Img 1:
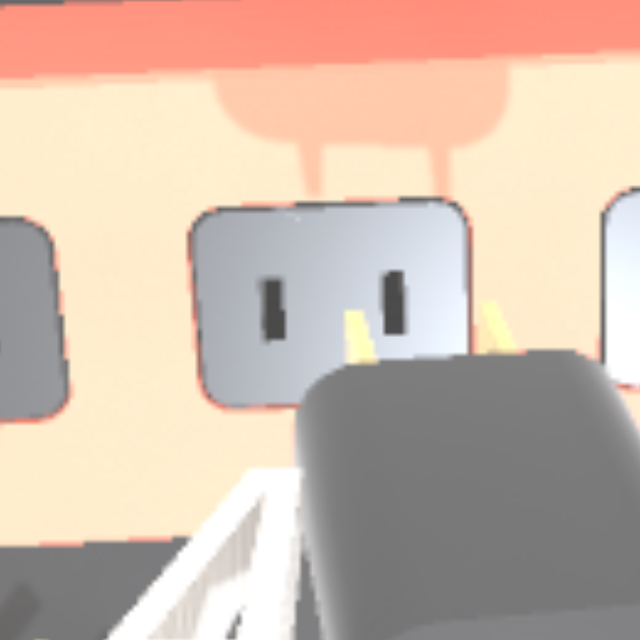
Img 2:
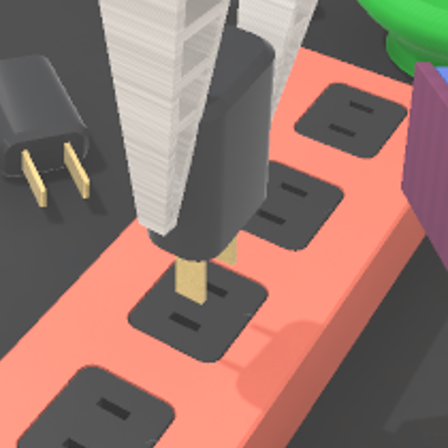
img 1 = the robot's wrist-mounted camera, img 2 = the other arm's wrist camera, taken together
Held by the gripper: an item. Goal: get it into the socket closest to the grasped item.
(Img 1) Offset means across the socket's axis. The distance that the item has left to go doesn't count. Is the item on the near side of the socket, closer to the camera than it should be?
Yes
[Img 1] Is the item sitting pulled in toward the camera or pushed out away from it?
Pulled in toward the camera, 4.6 mm.
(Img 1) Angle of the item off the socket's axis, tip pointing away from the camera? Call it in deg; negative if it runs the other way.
-1
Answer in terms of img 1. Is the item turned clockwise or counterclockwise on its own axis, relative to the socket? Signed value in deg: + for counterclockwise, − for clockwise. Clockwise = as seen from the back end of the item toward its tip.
-2
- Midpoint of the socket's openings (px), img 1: [333, 306]
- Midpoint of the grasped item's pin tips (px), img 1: [419, 334]
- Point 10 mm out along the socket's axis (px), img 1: [334, 348]
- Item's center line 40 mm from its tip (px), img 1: [504, 571]
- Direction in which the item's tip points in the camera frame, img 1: [-0.17, -0.36, 0.92]
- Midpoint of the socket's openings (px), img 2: [198, 304]
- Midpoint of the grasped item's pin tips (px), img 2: [206, 277]
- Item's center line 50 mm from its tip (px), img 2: [209, 100]
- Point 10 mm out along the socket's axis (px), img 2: [202, 272]
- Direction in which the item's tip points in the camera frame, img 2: [0.08, 0.77, 0.63]
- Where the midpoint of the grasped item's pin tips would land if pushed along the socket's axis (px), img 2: [199, 336]
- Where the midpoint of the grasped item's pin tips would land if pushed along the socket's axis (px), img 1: [410, 260]
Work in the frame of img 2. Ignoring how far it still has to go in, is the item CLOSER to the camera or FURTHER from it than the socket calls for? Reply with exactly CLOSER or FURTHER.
CLOSER
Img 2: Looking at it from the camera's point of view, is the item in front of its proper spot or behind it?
front
